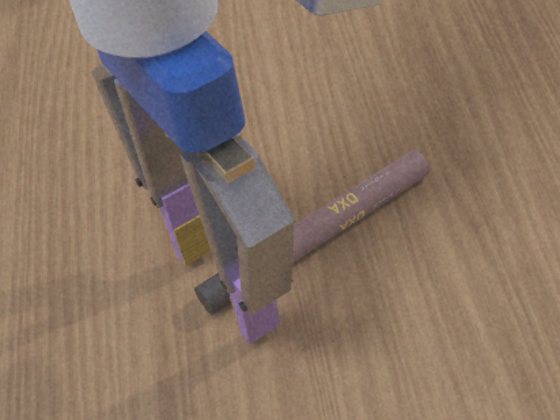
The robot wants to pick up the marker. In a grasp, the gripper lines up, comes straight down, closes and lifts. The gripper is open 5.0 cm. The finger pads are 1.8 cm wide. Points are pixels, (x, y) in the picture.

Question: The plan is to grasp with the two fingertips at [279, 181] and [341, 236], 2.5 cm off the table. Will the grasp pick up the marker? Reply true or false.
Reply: false
